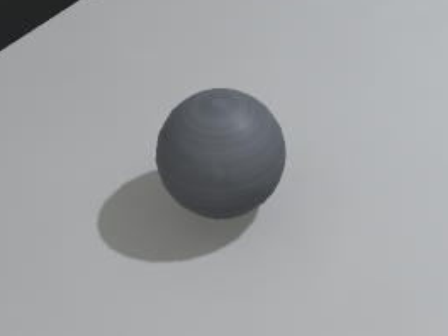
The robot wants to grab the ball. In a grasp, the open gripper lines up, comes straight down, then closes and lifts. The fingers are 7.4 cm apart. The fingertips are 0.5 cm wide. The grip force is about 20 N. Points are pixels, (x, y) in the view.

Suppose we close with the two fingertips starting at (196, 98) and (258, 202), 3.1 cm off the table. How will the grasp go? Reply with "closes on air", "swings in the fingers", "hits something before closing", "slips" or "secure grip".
secure grip
